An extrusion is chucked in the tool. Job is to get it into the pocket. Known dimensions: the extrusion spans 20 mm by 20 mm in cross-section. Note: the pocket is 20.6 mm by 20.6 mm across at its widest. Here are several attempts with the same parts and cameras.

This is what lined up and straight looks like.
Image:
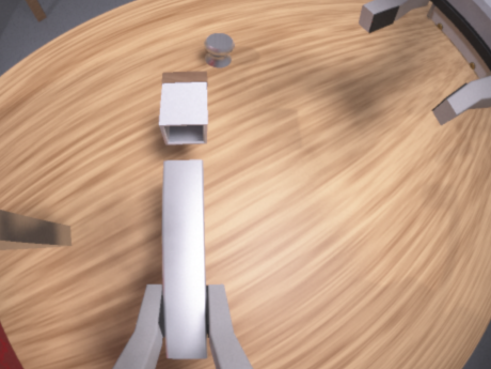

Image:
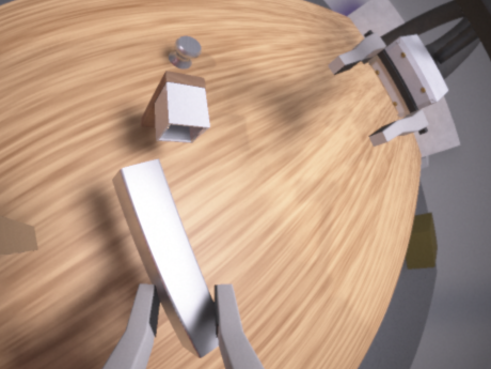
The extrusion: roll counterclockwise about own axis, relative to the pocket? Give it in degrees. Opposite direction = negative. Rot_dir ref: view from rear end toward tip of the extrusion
-5
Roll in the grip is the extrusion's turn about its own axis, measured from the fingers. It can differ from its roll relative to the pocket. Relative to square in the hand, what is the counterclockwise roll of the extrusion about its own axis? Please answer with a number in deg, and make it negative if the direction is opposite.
-34
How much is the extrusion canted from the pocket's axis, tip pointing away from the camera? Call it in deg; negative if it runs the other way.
-7
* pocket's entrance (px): [181, 134]
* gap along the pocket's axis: 25.9 mm

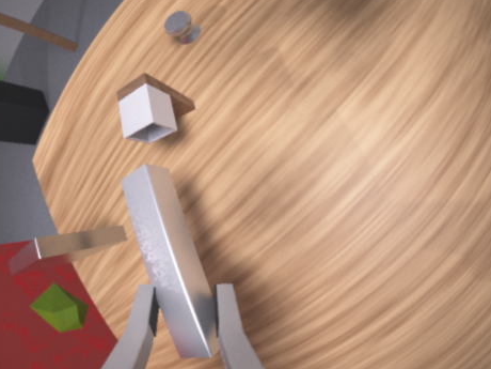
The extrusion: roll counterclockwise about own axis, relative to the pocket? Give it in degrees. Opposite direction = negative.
0
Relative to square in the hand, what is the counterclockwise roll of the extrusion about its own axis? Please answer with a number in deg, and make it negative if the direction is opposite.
31
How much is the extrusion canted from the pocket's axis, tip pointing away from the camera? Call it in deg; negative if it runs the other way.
8
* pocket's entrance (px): [150, 134]
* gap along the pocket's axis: 29.2 mm

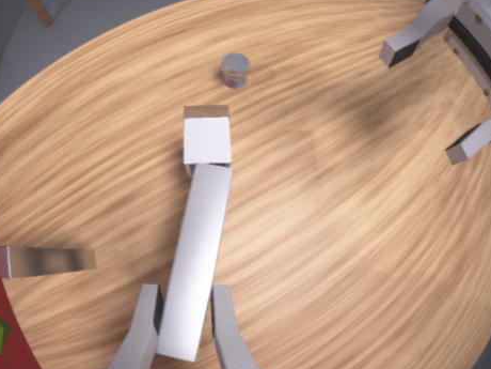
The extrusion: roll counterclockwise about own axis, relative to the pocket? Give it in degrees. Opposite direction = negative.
0
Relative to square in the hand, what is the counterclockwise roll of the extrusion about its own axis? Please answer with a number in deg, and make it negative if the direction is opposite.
2
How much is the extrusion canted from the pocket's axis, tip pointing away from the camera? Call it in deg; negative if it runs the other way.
6
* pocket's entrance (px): [208, 170]
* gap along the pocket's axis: 3.2 mm

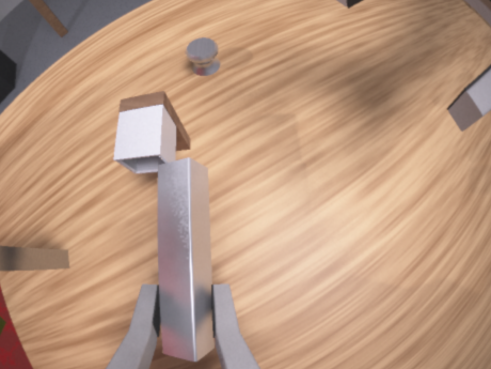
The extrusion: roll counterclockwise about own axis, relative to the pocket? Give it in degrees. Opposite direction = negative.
19
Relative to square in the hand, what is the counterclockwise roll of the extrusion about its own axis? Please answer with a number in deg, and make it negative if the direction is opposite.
29
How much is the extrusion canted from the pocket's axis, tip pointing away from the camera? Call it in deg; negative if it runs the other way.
0
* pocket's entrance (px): [145, 165]
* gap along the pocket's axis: 0.2 mm

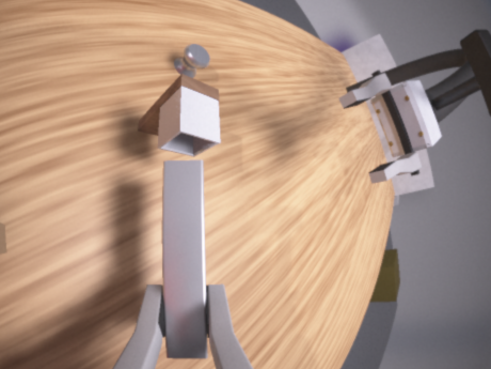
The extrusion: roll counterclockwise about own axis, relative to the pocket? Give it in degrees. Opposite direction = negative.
36
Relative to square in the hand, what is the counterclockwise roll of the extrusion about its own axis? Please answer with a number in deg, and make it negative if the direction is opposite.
0
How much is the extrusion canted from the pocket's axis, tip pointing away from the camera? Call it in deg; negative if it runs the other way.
0
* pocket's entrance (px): [188, 145]
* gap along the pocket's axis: 12.1 mm

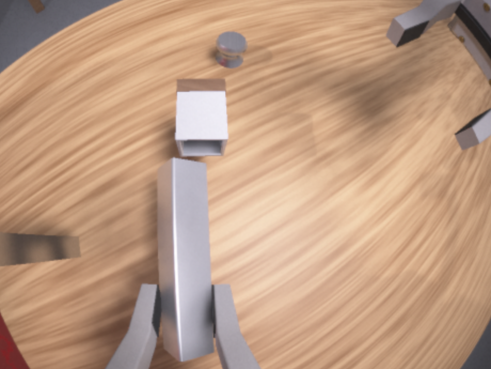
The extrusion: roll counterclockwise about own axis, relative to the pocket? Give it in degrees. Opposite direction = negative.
-32
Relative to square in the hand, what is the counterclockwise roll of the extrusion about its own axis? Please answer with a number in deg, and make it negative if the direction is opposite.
-32
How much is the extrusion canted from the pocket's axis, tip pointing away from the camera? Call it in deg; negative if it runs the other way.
2
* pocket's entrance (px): [201, 148]
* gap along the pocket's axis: 8.9 mm

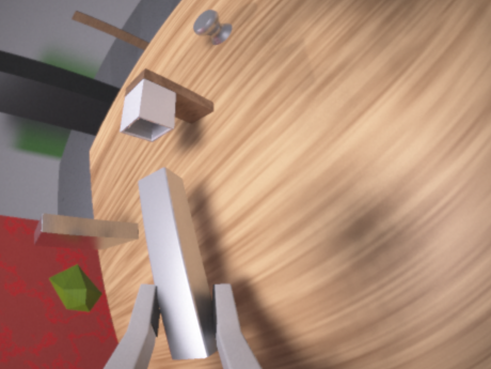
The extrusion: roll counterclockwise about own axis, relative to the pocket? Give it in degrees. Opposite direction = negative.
-21
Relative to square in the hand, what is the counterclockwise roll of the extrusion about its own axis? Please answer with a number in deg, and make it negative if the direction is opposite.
27
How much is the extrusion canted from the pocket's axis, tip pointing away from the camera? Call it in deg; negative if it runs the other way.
15
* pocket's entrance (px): [146, 130]
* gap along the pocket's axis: 31.0 mm
